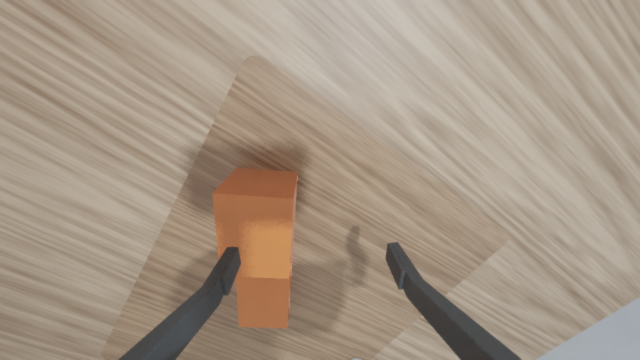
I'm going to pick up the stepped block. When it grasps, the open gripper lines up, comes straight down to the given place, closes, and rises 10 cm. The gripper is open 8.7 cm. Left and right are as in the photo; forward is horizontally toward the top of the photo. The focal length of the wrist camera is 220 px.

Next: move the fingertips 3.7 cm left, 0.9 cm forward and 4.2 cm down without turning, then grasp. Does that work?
Yes
